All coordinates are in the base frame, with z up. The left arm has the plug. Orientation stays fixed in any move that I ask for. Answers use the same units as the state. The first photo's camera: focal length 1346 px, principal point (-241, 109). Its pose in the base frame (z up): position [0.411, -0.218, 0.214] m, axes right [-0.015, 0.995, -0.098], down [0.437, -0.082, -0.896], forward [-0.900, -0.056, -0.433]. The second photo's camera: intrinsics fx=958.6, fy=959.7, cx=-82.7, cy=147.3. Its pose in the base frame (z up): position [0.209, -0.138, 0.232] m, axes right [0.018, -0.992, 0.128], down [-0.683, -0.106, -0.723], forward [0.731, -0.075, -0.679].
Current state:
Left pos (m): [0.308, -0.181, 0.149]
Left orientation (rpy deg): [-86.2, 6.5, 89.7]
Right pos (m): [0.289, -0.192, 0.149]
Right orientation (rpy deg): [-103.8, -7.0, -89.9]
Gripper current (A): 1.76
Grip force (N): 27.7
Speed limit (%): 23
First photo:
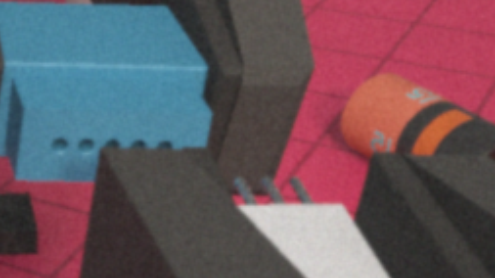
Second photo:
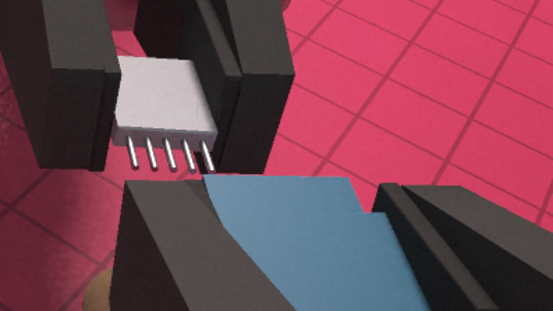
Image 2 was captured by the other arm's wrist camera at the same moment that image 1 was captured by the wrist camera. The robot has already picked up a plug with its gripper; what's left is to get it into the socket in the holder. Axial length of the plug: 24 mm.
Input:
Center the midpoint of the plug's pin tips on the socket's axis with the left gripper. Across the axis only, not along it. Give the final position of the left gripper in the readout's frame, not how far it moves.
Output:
[0.308, -0.192, 0.151]

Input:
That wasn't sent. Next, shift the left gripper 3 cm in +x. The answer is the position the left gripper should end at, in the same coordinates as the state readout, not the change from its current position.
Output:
[0.338, -0.181, 0.149]
